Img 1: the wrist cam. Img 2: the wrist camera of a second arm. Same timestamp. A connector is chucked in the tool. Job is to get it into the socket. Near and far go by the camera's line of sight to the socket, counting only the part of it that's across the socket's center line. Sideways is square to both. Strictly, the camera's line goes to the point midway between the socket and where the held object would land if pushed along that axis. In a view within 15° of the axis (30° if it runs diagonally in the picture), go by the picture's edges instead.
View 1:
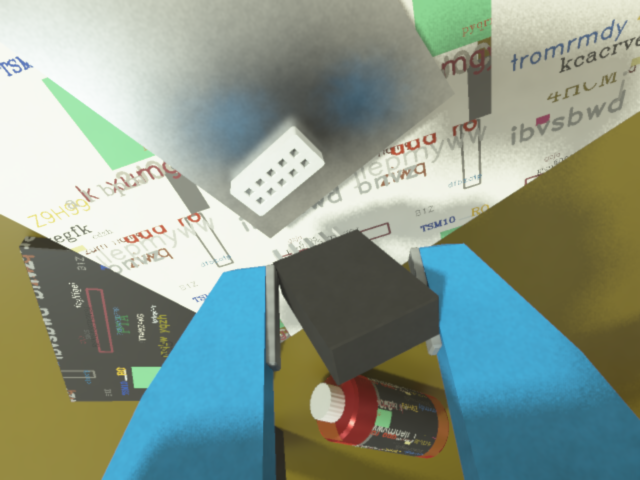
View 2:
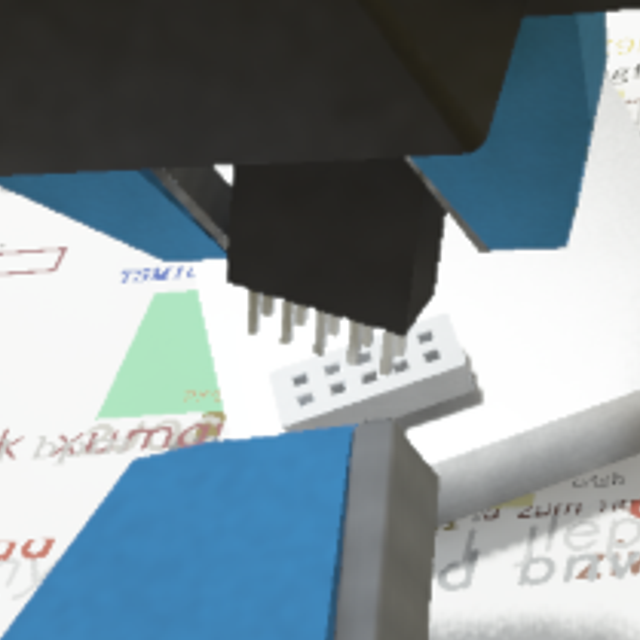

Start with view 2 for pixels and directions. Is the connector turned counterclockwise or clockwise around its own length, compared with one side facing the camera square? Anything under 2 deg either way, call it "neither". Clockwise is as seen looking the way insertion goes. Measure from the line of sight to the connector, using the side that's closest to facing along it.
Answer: Clockwise

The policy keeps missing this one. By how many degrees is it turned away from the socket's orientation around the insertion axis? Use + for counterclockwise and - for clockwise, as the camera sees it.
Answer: -33°

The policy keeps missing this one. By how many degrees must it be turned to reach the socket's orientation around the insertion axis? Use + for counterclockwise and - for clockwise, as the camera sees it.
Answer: 33°

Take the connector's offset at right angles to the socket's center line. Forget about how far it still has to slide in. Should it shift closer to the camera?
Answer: No

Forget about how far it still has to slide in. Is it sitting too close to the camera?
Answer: Yes

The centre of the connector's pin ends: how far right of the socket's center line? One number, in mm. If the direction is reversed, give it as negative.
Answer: -2.9

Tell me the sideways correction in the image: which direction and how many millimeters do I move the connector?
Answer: Right, 2.9 mm

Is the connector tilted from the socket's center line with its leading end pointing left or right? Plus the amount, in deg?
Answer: 21 deg left
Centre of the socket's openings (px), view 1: (277, 178)
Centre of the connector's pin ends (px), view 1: (306, 246)
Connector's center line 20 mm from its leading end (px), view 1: (350, 296)
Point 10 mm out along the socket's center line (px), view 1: (279, 204)
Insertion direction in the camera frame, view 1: [-0.13, -0.65, 0.75]
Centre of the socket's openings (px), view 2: (366, 367)
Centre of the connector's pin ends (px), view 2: (326, 343)
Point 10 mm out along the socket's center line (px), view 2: (340, 299)
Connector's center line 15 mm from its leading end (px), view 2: (338, 222)
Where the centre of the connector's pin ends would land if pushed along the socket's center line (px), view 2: (363, 434)
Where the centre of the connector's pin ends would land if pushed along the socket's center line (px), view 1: (301, 210)

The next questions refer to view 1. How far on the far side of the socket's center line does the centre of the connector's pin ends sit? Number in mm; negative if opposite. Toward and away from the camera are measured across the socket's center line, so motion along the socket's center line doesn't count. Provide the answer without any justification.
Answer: 9.8

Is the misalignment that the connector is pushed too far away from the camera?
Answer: Yes
